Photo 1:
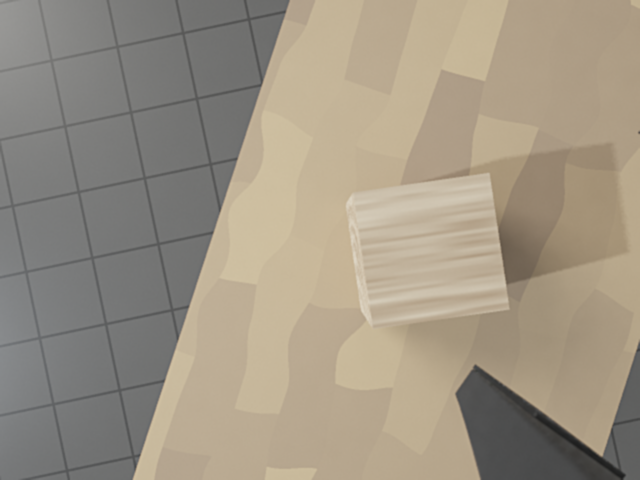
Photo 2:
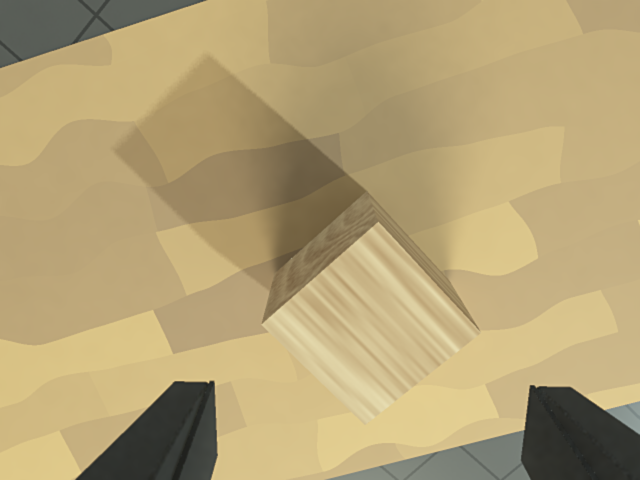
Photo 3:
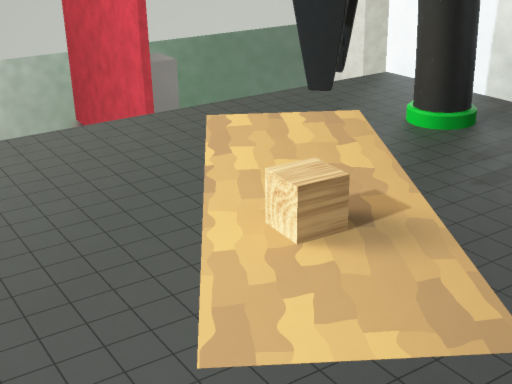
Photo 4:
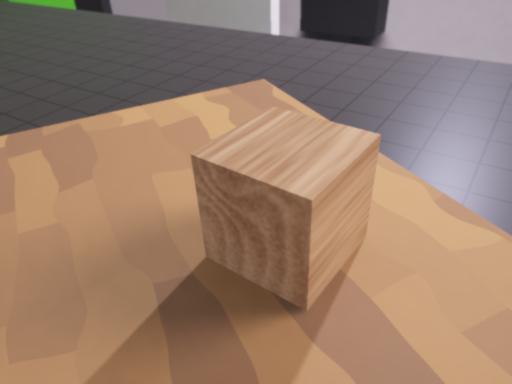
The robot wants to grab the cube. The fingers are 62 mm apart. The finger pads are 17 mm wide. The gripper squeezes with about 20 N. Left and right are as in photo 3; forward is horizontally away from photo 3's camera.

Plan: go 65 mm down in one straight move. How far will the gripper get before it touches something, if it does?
All the way
